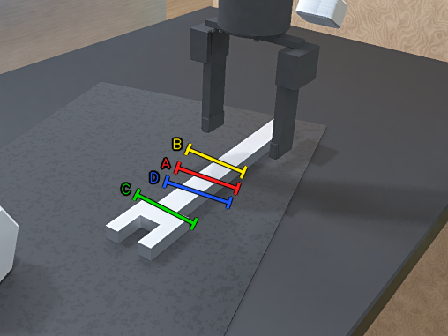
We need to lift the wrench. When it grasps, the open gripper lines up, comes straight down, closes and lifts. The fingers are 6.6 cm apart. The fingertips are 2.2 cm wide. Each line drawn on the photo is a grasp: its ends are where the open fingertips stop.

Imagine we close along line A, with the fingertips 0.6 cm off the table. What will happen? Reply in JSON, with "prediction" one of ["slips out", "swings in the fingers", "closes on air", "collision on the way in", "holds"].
{"prediction": "holds"}
